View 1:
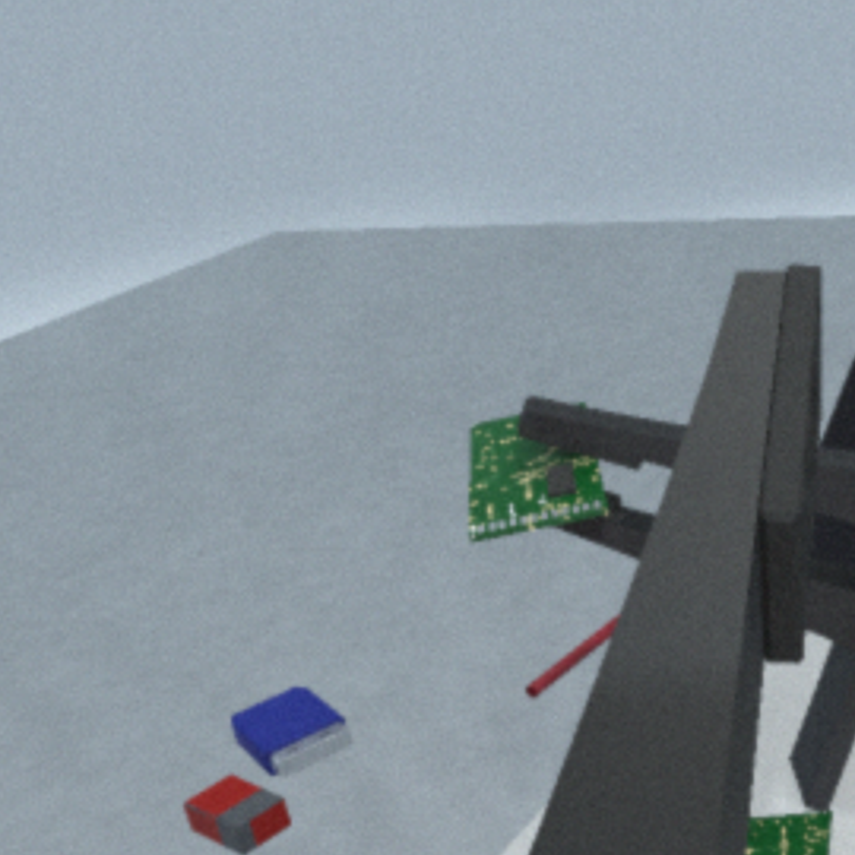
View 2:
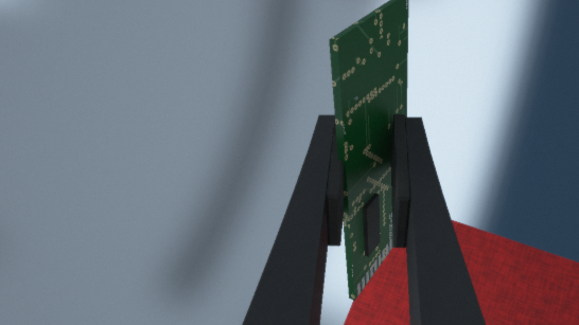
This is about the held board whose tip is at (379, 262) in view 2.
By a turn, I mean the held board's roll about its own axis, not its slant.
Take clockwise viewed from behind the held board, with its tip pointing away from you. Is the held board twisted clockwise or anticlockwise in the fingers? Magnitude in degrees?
clockwise, 28°
